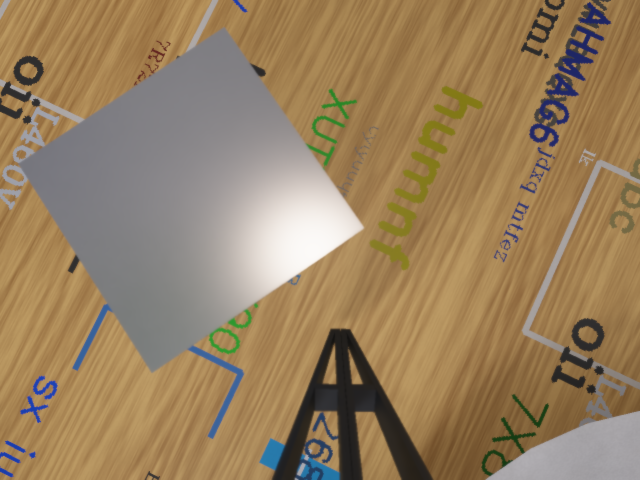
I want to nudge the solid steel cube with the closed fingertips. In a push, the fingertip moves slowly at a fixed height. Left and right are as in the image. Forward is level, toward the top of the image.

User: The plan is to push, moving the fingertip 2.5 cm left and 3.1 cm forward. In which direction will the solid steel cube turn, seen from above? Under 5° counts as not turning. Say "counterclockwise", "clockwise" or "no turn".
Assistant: no turn
